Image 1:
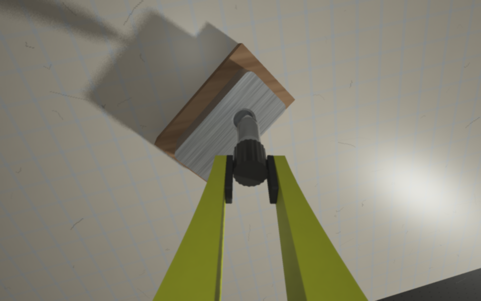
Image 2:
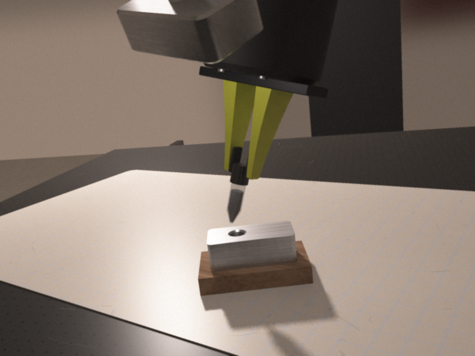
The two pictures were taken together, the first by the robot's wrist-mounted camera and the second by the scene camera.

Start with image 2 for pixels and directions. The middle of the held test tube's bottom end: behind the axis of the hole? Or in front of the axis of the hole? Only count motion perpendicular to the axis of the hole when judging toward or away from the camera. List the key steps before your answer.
Image 2: tip at x=231, y=222, hole at x=237, y=233
Image 1: tip at x=247, y=117, hole at x=243, y=120
Let g be the gap along the axis, d the offset away from image 2's camera, and s the offset to the right in image 2
s ≈ -2.9 mm
In image 2 it looks 6.9 mm out along the axis: 0.93 g + 0.36 d = 6.9
In image 1 it looks -0.3 mm out along the axis: 0.32 g + 0.92 d + 0.22 s = -0.3
Solving: g = 8.4 mm, d = -2.6 mm
Final answer: In front
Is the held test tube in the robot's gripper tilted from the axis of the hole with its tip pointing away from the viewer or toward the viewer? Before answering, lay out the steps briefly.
If it were straight, the held test tube would be seen about 70° from end-on
It's seen about 73° from end-on
Its tail end leans 73 - 70 = 3° away from the viewer, so its tip points toward the viewer
Final answer: Toward
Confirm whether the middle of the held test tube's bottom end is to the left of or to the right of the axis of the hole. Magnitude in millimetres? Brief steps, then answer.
Tip at x=231, y=222, hole at x=237, y=233
Gap along the axis ≈ 8.4 mm
Pushed straight in, it lands at x=232, y=234
Its miss has a component of 4.5 px to the left
Scale that way ≈ 1.53 px/mm
Offset = 4.5 / 1.53 = 2.9 mm
Final answer: 2.9 mm left
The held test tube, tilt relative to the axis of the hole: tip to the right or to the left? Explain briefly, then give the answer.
Tip at x=231, y=222
30 mm back along its center line: x=239, y=178
If it were straight, that would be at x=225, y=178
The difference has a component of 13.8 px to the right
At about 1.57 px/mm, that's 13.8 / 1.57 = 8.8 mm
Its tail end leans asin(8.8 / 30) = 17° that way, so its tip points to the left
Final answer: Left
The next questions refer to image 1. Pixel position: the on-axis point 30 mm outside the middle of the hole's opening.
x=258, y=141
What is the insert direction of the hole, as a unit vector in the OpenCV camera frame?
[-0.17, -0.38, 0.91]
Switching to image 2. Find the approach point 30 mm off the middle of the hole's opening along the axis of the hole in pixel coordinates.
x=231, y=189
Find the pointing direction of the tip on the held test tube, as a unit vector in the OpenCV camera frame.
[-0.18, 0.96, 0.19]
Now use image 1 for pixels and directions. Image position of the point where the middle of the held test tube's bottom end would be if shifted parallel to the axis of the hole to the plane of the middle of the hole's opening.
x=244, y=112
